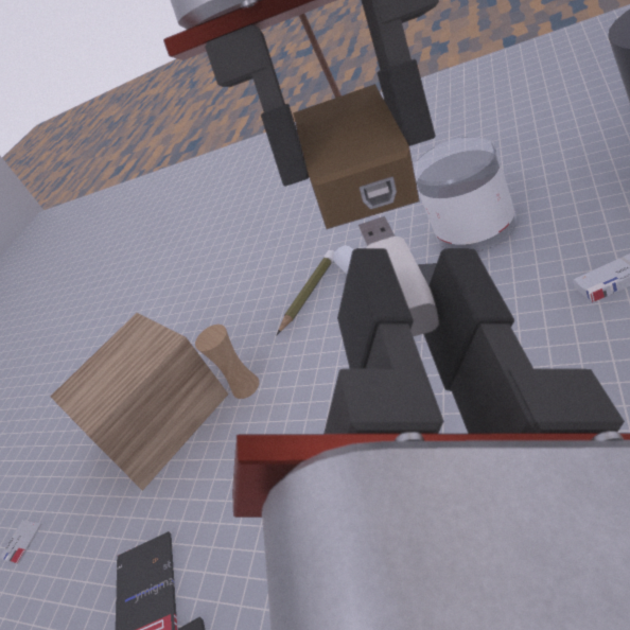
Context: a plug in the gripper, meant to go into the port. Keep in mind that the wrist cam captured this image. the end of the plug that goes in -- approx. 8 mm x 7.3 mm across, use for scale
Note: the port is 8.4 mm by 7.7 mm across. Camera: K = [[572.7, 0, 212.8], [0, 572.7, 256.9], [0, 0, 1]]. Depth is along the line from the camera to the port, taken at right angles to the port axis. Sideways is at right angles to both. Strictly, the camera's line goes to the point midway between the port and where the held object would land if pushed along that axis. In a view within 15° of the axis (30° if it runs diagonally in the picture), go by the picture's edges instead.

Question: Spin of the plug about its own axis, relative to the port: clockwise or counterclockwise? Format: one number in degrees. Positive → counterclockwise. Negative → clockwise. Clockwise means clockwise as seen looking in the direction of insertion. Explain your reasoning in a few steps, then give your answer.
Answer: Across its tip, its midline runs from (360, 233) to (386, 224)
Matched to the port, that would run from (360, 233) to (386, 224)
So it's rolled about 0°
Answer: 0

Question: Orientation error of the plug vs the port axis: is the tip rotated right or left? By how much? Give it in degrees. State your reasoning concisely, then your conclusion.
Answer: Tip at (373, 228)
30 mm back along its center line: (406, 299)
If it were straight, that would be at (399, 300)
The difference has a component of 6.7 px right
At about 4.05 px/mm, that's 6.7 / 4.05 = 1.7 mm
Its tail end leans asin(1.7 / 30) = 3° that way, so its tip points left
Answer: Left, 3°

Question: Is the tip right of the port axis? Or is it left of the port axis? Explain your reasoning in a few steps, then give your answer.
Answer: Tip at (373, 228), port at (378, 193)
Gap along the axis ≈ 15.3 mm
Pushed straight in, it lands at (362, 199)
Its miss has a component of 17.2 px left
Scale that way ≈ 3.3 px/mm
Offset = 17.2 / 3.3 = 5.2 mm
Answer: Left
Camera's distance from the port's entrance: 18.9 cm
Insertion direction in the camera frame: [-0.01, -0.65, 0.76]
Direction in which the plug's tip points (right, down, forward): [-0.07, -0.64, 0.76]
